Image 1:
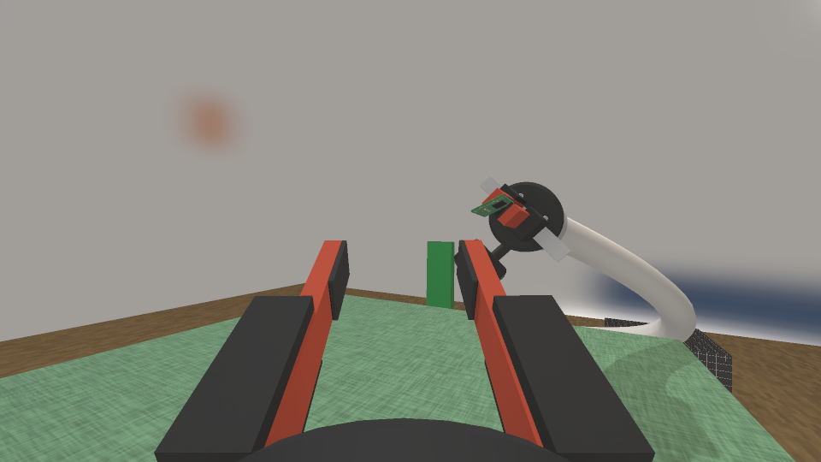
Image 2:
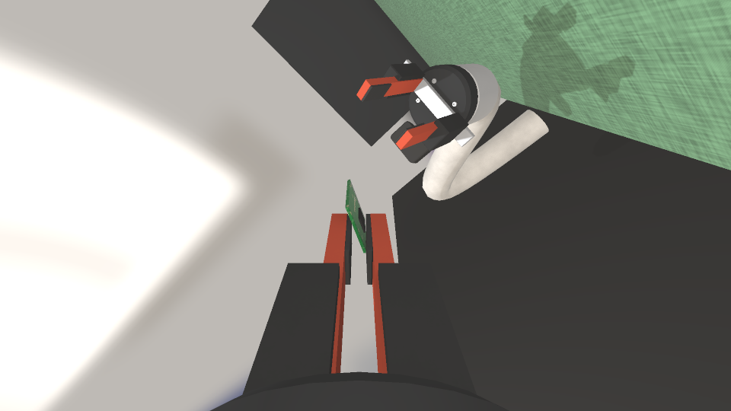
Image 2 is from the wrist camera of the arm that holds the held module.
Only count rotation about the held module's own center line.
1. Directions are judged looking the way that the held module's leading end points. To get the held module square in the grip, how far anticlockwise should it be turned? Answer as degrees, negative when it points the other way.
-18.9

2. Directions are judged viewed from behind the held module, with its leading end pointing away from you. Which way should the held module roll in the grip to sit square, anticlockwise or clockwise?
Clockwise

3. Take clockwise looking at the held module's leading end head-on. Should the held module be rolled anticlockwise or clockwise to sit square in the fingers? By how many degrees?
Anticlockwise, 18.9 deg

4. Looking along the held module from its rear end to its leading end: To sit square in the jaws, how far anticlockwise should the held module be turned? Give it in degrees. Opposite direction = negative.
-18.9
